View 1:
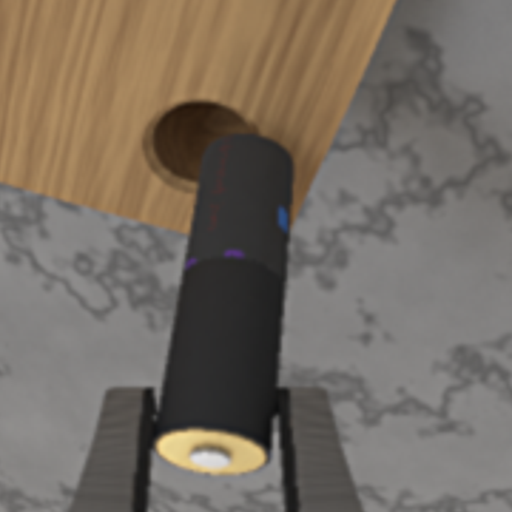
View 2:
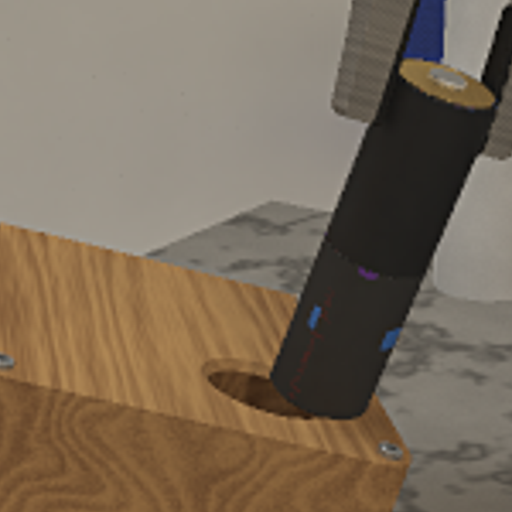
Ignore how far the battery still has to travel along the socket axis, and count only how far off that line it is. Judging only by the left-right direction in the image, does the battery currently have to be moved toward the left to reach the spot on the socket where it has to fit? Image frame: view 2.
Yes
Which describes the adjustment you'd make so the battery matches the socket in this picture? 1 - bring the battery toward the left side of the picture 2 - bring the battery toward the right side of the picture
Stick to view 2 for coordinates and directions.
1
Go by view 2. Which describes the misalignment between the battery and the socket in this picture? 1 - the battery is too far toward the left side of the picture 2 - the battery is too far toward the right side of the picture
2
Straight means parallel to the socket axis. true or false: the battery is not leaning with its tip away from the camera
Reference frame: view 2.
false
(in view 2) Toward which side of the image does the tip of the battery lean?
Left
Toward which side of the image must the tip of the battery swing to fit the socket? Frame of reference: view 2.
Right
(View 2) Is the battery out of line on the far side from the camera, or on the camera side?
On the far side from the camera, 4 mm.
